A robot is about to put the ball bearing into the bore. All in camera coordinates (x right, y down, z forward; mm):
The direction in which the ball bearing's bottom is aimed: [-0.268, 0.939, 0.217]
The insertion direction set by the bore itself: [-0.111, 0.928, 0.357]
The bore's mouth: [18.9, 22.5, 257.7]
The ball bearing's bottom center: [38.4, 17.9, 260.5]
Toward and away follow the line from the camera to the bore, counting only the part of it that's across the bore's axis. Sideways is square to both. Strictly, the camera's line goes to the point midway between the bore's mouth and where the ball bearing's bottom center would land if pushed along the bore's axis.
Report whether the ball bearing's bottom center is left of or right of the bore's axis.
Right
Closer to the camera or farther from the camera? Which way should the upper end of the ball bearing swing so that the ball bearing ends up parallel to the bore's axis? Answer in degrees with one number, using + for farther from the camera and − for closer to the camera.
-9
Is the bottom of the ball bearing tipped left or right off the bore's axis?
Left
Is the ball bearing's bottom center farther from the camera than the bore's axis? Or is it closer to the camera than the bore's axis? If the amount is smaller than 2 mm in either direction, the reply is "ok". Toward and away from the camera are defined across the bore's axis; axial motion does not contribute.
Farther
